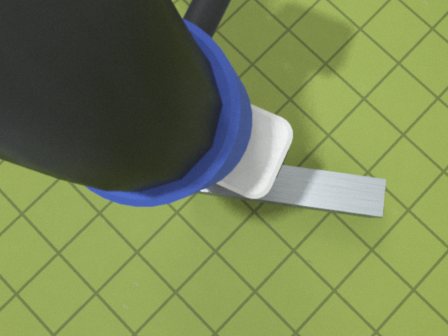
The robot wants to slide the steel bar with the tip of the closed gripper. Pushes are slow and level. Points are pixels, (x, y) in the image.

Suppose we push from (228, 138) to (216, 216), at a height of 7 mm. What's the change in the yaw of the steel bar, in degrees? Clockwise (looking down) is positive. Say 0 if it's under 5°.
-38
